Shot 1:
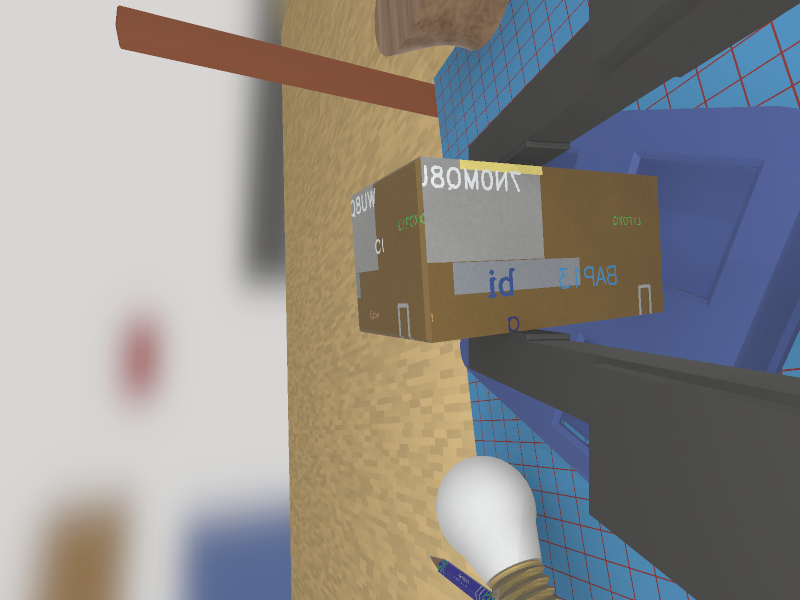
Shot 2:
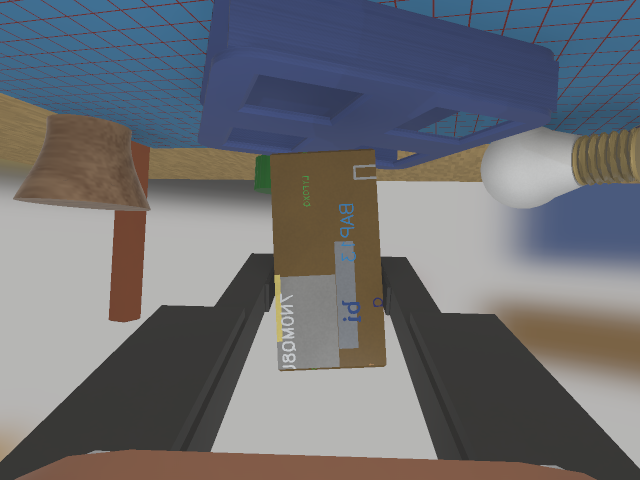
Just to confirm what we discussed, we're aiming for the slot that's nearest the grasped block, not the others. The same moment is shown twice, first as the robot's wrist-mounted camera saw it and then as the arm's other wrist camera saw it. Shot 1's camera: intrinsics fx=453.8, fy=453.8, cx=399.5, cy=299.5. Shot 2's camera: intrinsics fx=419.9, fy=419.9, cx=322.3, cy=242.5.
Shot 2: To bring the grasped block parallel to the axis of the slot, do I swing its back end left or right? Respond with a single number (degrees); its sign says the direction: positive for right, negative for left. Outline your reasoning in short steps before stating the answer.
Tip at (322, 163)
50 mm back along its center line: (329, 298)
If it were straight, that would be at (315, 298)
The difference has a component of 13.0 px right
At about 2.72 px/mm, that's 13.0 / 2.72 = 4.8 mm
Its back end leans asin(4.8 / 50) = 6° that way, so its tip points left
=> -6

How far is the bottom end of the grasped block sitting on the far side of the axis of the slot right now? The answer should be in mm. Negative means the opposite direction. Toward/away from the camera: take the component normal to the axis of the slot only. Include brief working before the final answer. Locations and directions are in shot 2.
Shot 2: tip at (322, 163), slot at (299, 104)
Shot 1: tip at (604, 250), slot at (668, 223)
Let g be the gap along the axis, d the offset away from shot 2's camera, and s the offset to the right in shot 2
s ≈ 9.5 mm
In shot 2 it looks 20.4 mm out along the axis: 0.95 g + 0.32 d - 0.01 s = 20.4
In shot 1 it looks 13.9 mm out along the axis: 0.6 g + 0.78 d - 0.18 s = 13.9
Solving: g = 20.0 mm, d = 4.6 mm
=> 4.6

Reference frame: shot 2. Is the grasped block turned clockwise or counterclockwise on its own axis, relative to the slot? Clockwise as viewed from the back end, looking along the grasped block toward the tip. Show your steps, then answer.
Across its tip, its midline runs from (278, 165) to (367, 161)
Matched to the slot, that would run from (279, 161) to (363, 165)
So it's rolled about 20° counterclockwise
=> Counterclockwise

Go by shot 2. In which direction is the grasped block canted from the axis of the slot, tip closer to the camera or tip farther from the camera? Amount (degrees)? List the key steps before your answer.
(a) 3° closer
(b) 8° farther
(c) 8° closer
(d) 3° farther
If it were straight, the grasped block would be seen about 79° from end-on
It's seen about 76° from end-on
Its back end leans 79 - 76 = 3° closer to the camera, so its tip points farther from the camera
=> d
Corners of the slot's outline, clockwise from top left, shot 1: (637, 157), (754, 166), (703, 299), (604, 264)
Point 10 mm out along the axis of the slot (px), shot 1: (644, 219)
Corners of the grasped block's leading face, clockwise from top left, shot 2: (272, 153), (372, 148), (363, 171), (283, 175)
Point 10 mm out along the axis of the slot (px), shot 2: (298, 131)
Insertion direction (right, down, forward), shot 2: [0.05, -1.00, 0.01]
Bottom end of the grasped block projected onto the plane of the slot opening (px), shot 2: (325, 110)
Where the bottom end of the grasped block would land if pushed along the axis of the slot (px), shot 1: (651, 255)
